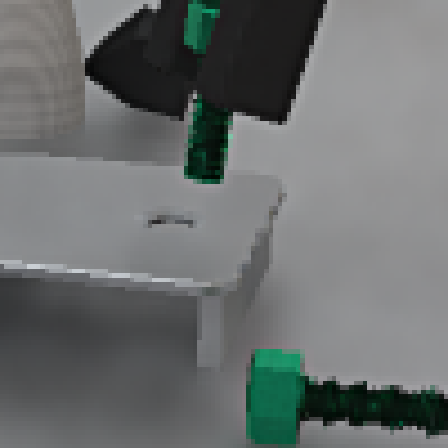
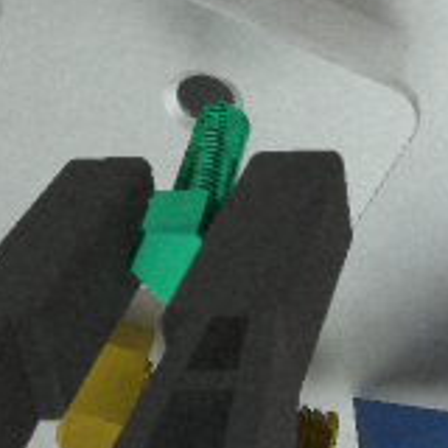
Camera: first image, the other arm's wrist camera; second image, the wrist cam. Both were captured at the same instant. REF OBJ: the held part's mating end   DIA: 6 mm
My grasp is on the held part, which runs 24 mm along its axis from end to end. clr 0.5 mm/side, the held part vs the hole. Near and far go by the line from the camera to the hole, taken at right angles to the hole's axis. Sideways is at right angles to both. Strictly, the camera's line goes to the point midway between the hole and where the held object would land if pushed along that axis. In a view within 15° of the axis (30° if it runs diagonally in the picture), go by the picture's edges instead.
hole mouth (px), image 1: [171, 219]
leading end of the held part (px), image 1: [203, 177]
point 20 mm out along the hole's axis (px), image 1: [174, 80]
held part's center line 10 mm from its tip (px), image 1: [213, 107]
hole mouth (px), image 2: [203, 103]
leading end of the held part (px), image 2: [224, 124]
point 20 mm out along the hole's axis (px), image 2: [163, 227]
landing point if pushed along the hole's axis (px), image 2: [237, 82]
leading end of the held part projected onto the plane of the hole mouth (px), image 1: [201, 227]
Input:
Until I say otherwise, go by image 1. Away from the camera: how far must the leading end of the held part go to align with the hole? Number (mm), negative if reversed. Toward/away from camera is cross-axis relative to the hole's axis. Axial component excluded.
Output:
3.3
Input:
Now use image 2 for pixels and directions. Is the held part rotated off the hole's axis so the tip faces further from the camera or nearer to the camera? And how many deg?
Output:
7° further
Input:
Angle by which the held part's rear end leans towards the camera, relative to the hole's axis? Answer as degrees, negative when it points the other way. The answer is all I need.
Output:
7
